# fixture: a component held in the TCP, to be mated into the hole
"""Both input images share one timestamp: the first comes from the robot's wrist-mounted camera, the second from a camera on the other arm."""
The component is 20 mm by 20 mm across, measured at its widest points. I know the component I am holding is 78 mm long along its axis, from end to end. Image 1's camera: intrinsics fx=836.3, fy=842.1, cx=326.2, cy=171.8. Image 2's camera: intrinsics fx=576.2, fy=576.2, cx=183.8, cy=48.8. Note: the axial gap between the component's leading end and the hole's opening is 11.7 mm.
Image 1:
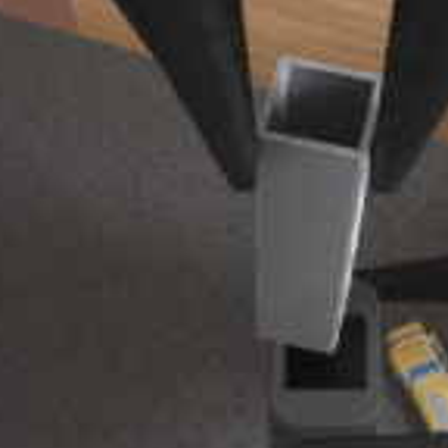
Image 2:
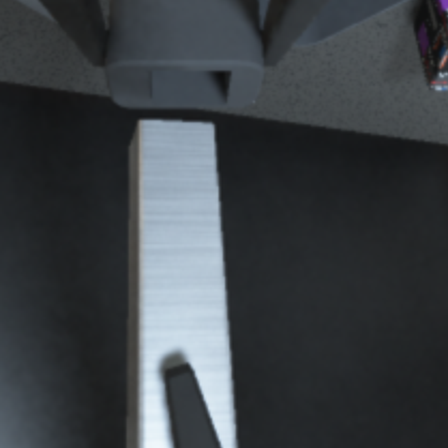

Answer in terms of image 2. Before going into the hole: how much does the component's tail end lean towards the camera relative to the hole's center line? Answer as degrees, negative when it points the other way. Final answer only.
2.5
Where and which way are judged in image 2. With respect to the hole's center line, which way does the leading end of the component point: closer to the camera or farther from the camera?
farther
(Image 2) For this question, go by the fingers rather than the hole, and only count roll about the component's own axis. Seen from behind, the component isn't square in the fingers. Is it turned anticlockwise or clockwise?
clockwise
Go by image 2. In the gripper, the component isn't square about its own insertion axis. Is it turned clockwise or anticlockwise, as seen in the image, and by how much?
clockwise, 12.0°
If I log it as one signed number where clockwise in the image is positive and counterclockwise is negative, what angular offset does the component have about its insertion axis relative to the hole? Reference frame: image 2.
11.9°
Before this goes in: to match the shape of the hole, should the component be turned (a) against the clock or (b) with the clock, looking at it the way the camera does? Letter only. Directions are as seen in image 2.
a
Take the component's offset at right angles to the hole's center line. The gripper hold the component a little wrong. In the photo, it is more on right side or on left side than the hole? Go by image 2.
Left side
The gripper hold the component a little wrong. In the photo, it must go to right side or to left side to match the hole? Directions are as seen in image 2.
Right side
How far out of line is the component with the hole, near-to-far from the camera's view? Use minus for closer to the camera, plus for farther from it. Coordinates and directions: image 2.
+6 mm
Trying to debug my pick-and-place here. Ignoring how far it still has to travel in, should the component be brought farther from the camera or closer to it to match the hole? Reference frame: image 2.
Closer
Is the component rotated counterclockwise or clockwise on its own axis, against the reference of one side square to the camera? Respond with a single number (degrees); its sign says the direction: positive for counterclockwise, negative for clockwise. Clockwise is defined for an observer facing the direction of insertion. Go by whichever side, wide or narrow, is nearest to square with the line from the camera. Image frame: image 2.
-11.3
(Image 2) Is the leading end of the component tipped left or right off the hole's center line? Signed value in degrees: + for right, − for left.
-2.2
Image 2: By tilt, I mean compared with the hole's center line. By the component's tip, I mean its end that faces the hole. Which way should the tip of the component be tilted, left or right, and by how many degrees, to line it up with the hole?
Right, 2.2 degrees
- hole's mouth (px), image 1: (325, 350)
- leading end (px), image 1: (303, 310)
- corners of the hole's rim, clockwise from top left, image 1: (285, 312), (365, 314), (368, 390), (281, 389)
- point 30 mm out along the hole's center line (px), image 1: (327, 290)
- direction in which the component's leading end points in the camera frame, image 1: [-0.06, 0.60, 0.80]
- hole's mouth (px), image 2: (189, 88)
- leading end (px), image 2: (170, 136)
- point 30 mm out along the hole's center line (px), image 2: (189, 197)
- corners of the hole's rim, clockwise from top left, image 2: (147, 70), (231, 70), (226, 104), (151, 104)
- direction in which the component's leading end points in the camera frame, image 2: [-0.04, -0.85, 0.53]
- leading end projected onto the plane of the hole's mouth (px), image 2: (170, 97)
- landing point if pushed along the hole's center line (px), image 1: (303, 332)
